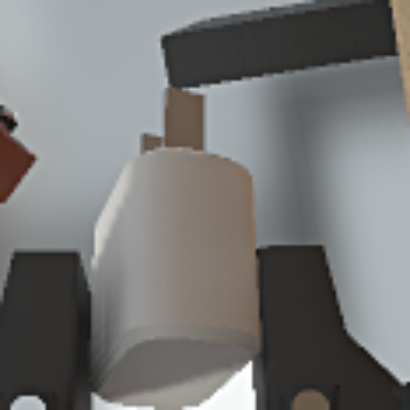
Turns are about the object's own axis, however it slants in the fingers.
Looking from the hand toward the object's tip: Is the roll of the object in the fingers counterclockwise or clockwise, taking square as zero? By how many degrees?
Clockwise, 19°
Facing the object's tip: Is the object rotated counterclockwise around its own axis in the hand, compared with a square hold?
Yes
